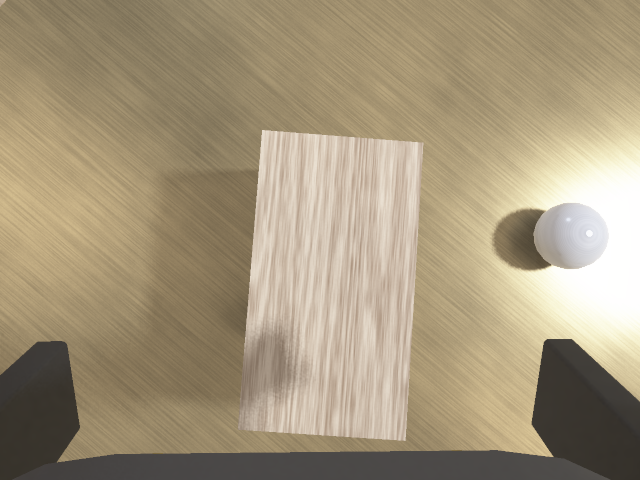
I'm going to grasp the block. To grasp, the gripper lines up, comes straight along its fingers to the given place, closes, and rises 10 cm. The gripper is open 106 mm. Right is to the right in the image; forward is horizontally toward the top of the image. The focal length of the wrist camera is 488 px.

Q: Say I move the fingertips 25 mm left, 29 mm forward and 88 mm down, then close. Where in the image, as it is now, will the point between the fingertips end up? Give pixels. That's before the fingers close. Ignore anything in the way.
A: (248, 262)

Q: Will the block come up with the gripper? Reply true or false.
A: false

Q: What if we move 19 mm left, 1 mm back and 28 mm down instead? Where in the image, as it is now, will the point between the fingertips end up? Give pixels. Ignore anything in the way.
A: (243, 365)

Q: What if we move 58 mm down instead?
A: (308, 344)
